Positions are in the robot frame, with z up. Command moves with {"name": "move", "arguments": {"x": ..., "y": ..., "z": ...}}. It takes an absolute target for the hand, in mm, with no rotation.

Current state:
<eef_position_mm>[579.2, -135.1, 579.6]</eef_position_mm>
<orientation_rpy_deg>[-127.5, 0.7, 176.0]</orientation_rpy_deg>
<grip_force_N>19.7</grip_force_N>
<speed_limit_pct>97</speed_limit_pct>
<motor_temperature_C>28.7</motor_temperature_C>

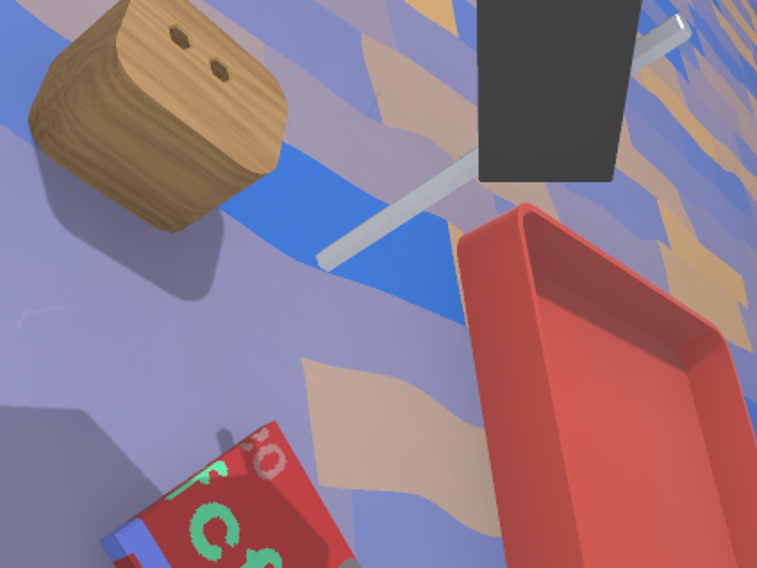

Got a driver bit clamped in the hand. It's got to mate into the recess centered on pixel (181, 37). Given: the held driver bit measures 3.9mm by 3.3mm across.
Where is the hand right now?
[579.2, -135.1, 579.6]
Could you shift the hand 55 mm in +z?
{"name": "move", "arguments": {"x": 579.2, "y": -135.1, "z": 634.6}}
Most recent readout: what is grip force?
19.7 N
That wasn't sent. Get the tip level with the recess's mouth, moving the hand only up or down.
{"name": "move", "arguments": {"x": 579.2, "y": -135.1, "z": 571.0}}
